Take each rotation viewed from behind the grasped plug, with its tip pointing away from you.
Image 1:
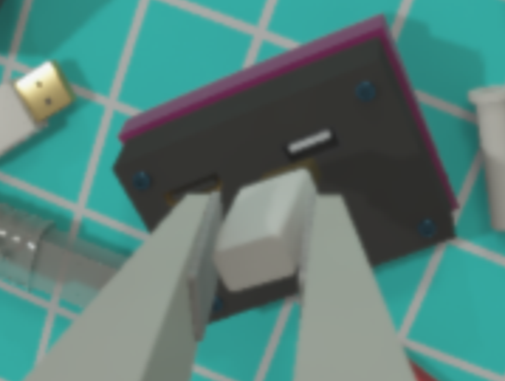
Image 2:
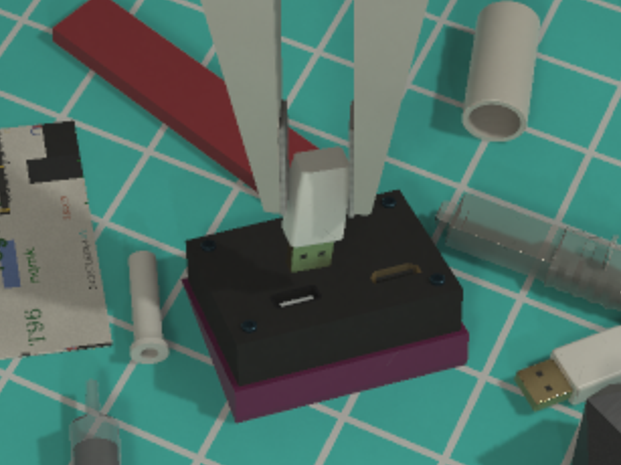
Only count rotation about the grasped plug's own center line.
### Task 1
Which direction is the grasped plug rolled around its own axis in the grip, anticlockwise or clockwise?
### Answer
Anticlockwise
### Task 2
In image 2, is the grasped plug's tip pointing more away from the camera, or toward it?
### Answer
Away
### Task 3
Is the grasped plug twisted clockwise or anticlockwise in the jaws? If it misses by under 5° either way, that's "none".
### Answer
Anticlockwise
